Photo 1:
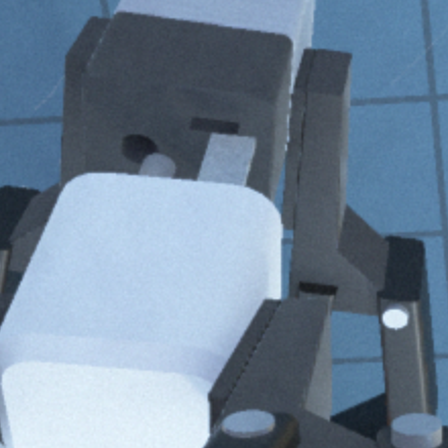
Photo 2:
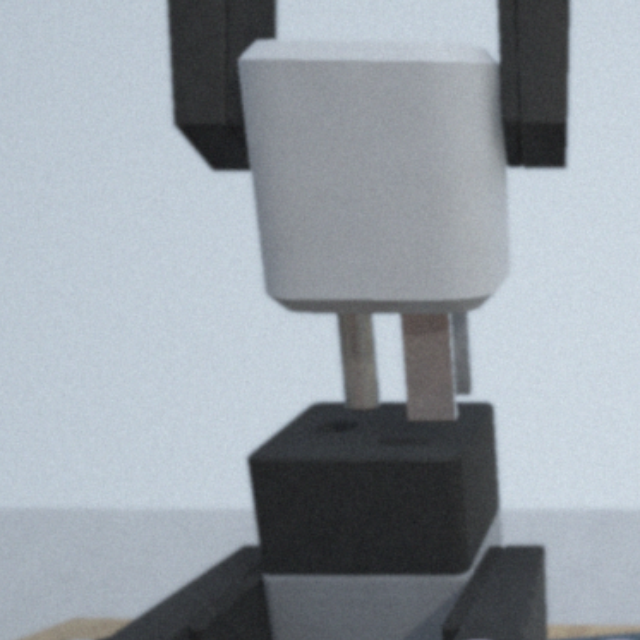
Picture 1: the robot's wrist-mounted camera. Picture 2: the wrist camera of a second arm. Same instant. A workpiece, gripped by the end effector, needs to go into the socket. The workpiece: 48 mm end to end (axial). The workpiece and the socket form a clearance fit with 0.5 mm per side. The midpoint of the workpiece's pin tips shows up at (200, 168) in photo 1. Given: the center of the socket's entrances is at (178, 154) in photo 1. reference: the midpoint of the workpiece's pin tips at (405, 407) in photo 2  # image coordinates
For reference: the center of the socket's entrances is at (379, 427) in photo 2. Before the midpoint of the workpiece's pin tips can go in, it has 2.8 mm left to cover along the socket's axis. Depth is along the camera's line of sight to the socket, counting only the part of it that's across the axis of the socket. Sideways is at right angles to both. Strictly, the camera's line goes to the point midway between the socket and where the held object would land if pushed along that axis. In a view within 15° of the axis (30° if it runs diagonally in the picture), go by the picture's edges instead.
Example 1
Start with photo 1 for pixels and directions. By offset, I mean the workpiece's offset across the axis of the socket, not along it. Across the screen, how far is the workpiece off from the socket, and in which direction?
4 mm to the right
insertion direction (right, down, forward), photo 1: [0.02, -0.61, 0.79]
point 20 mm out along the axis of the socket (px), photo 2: (365, 286)
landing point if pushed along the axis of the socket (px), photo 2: (407, 426)
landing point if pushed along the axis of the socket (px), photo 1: (204, 156)
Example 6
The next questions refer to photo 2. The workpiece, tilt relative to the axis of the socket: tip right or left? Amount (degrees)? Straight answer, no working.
left, 1°
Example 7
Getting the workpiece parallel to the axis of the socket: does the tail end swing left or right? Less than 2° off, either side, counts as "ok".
ok
